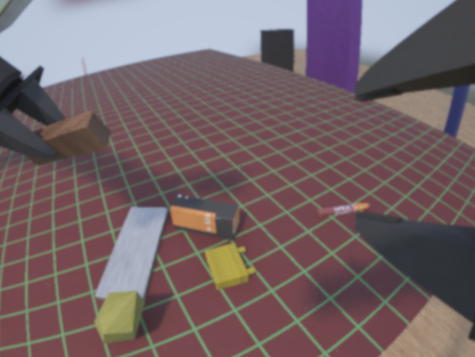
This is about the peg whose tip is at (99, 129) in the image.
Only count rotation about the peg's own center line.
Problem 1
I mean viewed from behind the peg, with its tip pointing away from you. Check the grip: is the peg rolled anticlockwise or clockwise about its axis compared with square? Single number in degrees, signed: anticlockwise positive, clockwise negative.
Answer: -10
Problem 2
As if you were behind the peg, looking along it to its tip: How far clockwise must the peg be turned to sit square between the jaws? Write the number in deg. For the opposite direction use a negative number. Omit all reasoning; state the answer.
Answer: -10
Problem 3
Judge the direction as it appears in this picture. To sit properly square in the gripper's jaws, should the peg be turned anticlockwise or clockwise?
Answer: Clockwise
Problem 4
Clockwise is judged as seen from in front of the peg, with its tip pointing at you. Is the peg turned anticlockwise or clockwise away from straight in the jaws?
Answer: Anticlockwise
